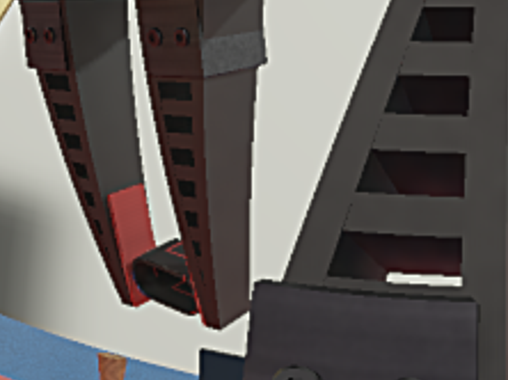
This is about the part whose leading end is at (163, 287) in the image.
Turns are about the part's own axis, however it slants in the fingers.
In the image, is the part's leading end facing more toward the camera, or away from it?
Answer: toward
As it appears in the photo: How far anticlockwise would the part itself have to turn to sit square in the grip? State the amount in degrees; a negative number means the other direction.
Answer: 9
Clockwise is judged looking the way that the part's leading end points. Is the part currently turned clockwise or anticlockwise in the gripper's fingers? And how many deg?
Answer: 9 degrees anticlockwise
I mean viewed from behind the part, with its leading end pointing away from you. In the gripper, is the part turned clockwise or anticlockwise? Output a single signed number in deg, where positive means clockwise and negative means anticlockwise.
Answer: -9
